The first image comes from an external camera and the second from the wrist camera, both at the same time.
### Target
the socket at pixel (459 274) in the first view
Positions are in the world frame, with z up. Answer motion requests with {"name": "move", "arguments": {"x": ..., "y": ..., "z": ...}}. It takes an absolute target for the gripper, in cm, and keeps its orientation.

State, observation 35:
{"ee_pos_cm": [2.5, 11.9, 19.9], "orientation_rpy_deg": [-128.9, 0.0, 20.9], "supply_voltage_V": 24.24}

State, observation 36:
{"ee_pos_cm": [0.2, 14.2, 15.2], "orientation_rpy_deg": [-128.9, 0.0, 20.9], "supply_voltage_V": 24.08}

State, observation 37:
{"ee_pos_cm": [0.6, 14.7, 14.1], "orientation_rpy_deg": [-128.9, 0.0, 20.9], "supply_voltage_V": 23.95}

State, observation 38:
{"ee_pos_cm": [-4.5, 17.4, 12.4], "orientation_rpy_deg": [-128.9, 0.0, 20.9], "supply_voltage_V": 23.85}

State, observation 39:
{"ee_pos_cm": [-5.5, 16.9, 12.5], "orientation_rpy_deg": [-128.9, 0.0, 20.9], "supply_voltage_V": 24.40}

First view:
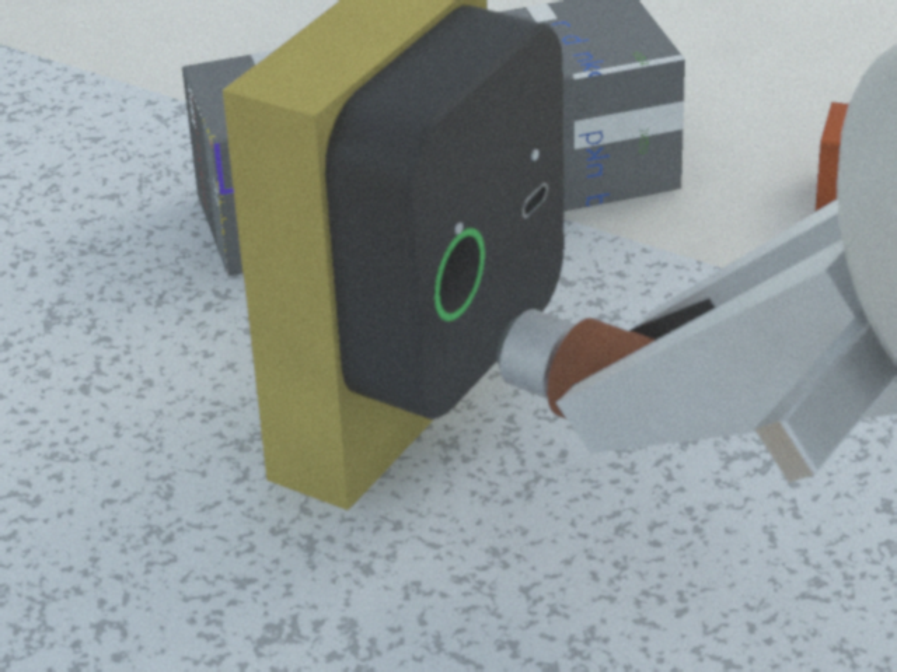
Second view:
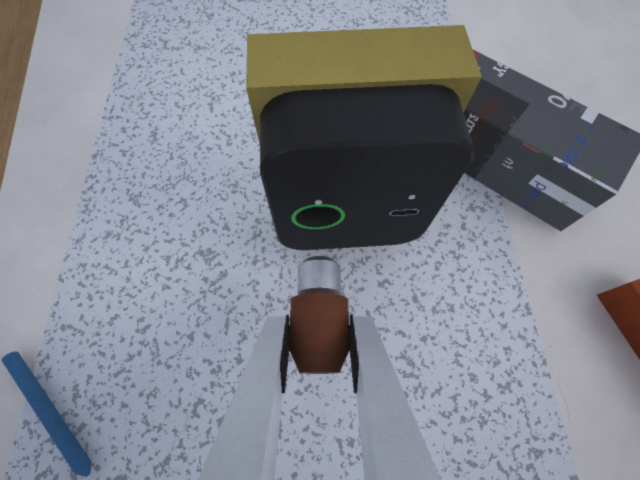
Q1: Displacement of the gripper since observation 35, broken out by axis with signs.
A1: [-8.0, 5.0, -7.4]
